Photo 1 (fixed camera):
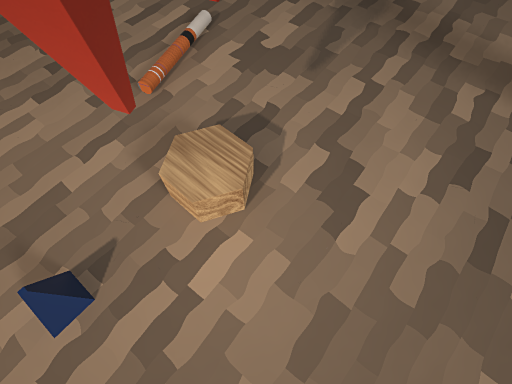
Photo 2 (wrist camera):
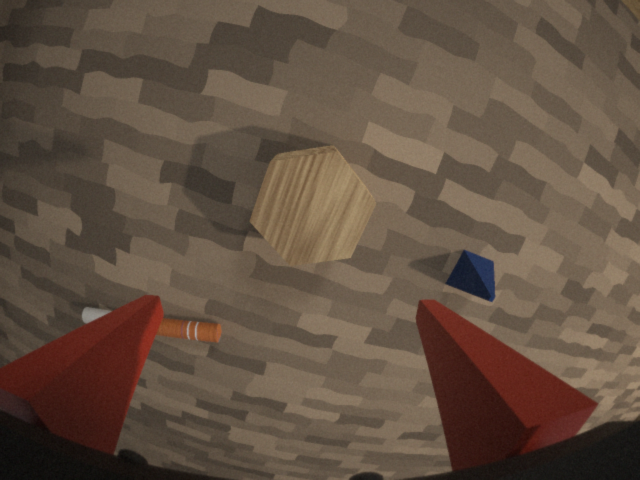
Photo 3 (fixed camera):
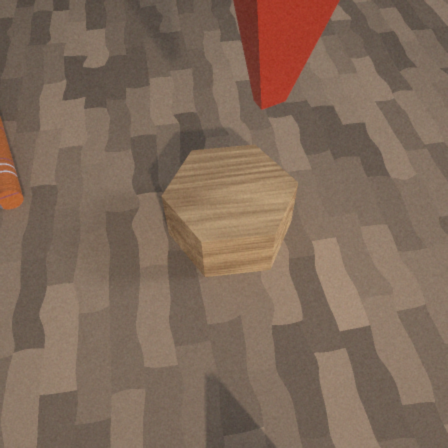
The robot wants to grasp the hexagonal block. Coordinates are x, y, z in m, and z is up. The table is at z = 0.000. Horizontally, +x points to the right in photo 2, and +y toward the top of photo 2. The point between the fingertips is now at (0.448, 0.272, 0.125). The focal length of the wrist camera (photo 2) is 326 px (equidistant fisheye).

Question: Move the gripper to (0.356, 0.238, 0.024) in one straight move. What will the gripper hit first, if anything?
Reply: Nothing

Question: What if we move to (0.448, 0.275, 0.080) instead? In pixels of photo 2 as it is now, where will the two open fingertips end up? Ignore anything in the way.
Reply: (198, 248) and (391, 250)

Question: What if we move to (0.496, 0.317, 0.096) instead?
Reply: (291, 162) and (512, 173)
